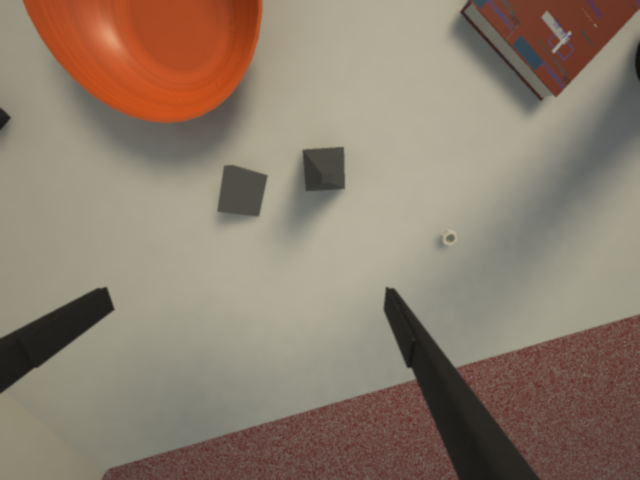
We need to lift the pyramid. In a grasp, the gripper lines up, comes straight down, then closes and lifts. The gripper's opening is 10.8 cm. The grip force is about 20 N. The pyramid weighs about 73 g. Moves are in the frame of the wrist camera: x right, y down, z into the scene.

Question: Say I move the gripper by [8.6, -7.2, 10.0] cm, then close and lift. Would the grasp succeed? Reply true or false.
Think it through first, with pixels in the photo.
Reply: Open fingertips: [323, 179] and [455, 179]
Their height above the table: 7.7 cm
Way in: a finger hits the pyramid at [324, 183].
Answer: false
